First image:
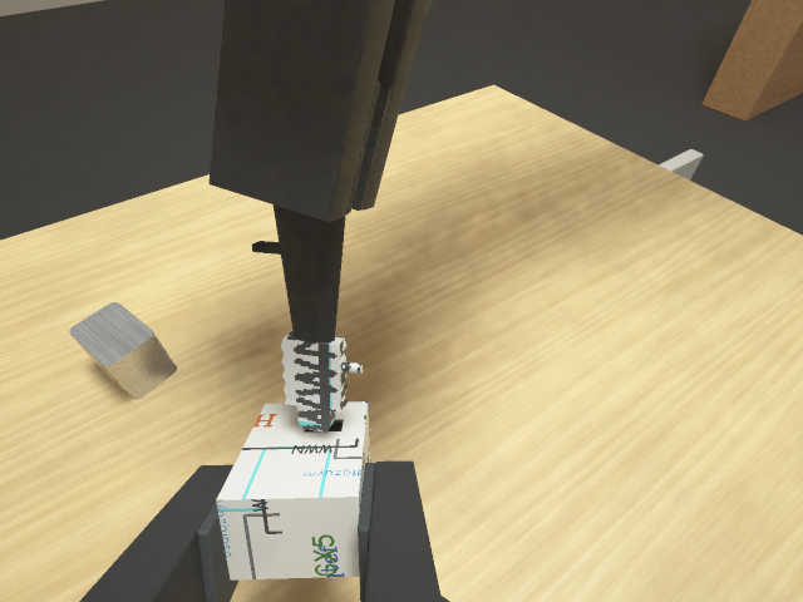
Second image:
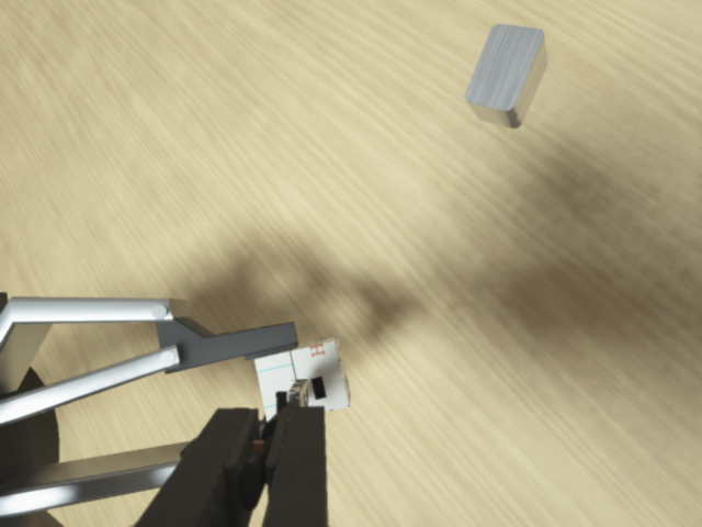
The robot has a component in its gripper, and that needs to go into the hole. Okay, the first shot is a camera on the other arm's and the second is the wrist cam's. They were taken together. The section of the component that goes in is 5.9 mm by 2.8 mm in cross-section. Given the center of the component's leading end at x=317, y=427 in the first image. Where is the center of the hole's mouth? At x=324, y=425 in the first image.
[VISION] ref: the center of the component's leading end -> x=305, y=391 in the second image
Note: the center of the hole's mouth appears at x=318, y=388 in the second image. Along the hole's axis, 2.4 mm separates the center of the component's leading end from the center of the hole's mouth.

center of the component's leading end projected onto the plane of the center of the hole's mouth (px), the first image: x=318, y=438
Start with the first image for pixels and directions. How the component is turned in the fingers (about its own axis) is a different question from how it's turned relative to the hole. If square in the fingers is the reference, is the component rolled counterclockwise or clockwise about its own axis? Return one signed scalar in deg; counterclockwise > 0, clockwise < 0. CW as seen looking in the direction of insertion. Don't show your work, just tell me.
0
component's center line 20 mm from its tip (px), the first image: x=313, y=324
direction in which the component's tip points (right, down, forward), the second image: [0.05, 0.04, 1.00]
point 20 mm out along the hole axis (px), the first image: x=316, y=326
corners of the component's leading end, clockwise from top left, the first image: x=308, y=422, x=331, y=425, x=327, y=432, x=303, y=428
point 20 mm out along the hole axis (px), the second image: x=310, y=404
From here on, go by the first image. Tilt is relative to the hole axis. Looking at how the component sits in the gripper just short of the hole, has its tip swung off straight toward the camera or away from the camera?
Its tip has swung 2° away from the camera.
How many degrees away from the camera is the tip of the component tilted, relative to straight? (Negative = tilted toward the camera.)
2°
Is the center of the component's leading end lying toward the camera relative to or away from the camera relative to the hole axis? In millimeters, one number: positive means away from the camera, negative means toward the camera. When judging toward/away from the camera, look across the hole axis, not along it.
-3.9
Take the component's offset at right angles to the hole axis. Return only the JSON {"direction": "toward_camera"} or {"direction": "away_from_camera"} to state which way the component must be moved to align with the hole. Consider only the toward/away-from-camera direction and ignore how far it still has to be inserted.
{"direction": "away_from_camera"}
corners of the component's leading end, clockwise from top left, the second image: x=301, y=384, x=308, y=384, x=308, y=398, x=302, y=398
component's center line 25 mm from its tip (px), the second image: x=288, y=420
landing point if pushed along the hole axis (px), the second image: x=306, y=389
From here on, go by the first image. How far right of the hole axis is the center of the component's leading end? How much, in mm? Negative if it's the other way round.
-1.2
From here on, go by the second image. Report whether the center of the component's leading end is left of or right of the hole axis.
left
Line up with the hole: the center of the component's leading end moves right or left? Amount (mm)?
4.0 mm right
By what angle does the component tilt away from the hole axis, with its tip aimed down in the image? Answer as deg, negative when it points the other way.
-3
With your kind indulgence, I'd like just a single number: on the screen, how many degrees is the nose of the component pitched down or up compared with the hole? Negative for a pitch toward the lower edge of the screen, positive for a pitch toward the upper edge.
+3°
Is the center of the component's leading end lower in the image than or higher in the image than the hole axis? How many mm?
0.5 mm lower
